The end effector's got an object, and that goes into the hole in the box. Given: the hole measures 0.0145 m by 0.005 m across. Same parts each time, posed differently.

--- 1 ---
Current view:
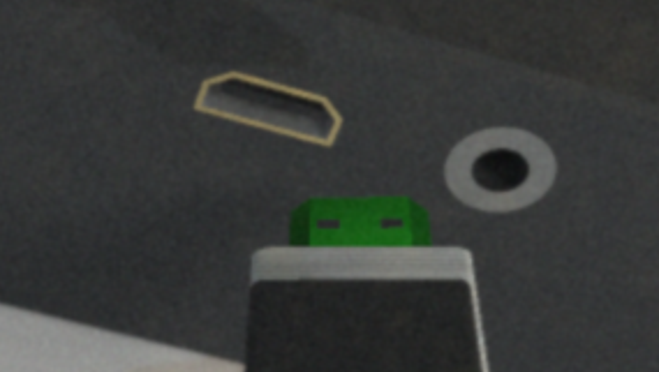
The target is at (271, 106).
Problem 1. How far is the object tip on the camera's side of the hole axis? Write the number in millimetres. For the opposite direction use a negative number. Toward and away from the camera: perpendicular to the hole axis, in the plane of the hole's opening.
-3

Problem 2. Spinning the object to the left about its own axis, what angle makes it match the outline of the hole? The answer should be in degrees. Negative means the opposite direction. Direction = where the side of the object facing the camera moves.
-19

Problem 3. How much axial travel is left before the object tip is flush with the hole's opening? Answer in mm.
13 mm

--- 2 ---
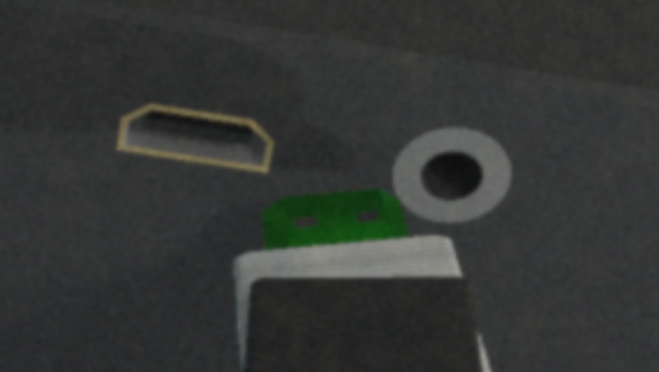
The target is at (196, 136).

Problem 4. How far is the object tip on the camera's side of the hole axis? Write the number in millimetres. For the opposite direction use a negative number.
-4

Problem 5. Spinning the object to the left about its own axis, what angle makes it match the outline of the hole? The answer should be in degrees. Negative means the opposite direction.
-11

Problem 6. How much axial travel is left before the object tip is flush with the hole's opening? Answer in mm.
5 mm

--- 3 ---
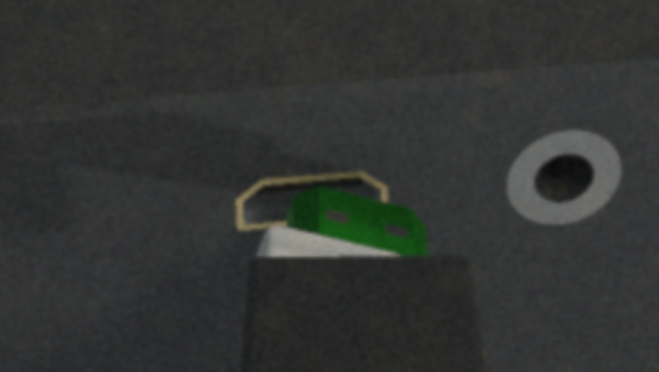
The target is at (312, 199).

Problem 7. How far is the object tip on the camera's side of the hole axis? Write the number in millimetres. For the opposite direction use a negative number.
0

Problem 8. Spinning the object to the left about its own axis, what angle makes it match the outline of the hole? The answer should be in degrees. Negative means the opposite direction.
17

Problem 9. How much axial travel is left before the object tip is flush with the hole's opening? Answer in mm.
4 mm

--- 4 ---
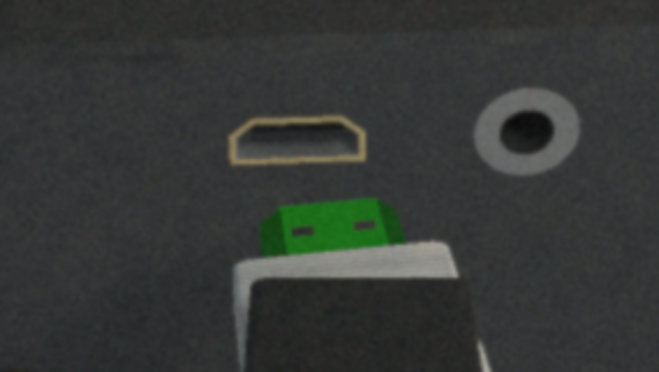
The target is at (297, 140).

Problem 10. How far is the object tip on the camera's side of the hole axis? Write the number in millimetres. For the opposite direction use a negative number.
4

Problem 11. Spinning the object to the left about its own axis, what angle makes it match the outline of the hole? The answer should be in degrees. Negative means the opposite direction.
0

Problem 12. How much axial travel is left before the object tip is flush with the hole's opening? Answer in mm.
19 mm

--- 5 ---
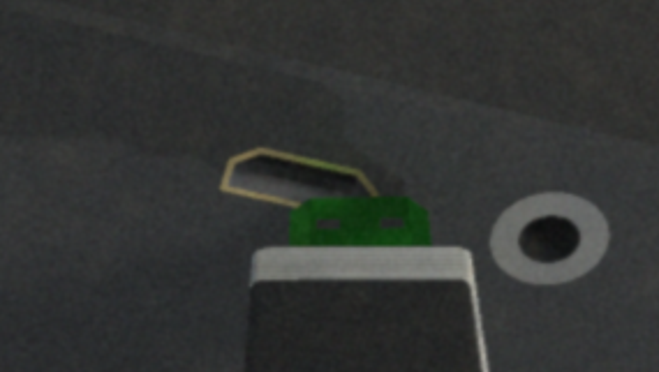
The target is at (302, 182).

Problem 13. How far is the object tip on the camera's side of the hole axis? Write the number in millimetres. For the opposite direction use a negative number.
-2

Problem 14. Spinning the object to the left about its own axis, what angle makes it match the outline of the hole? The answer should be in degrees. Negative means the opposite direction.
-16

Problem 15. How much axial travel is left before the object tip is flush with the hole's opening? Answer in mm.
2 mm

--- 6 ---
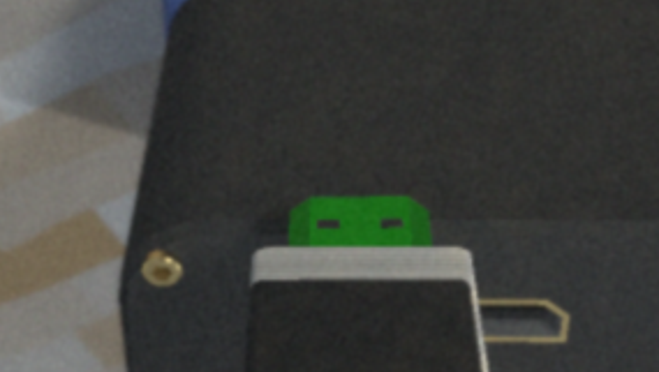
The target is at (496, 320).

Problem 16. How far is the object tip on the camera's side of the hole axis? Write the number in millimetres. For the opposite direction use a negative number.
19

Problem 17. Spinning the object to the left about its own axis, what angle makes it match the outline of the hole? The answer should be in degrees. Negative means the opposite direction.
-1

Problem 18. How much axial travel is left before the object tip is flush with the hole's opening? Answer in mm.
2 mm

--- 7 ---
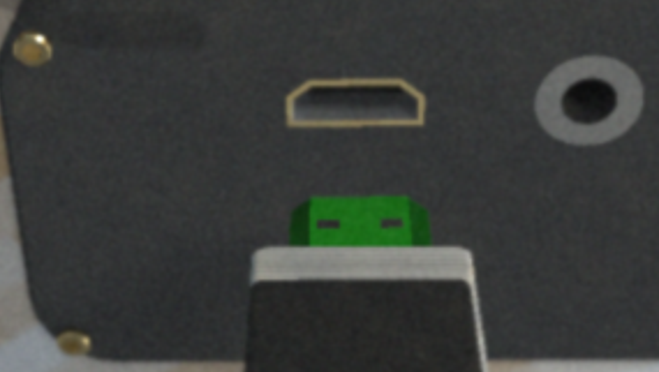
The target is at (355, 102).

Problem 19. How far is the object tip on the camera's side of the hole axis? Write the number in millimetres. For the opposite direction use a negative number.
0

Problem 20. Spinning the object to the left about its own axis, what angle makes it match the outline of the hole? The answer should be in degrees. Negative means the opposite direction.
0

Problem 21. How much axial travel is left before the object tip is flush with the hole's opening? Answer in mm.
19 mm

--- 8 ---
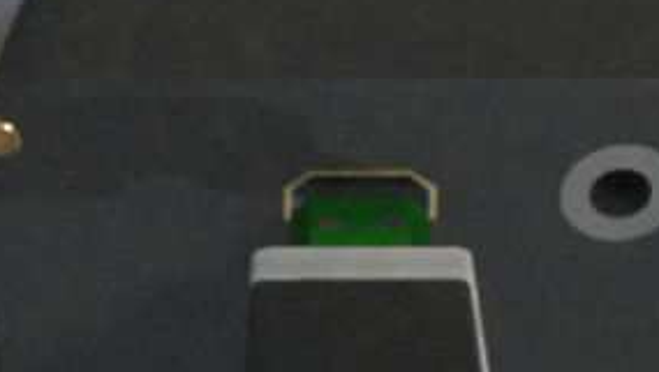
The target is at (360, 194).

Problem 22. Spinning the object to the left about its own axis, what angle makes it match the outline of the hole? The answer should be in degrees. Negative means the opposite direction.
0

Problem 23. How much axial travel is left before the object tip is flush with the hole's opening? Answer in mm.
3 mm
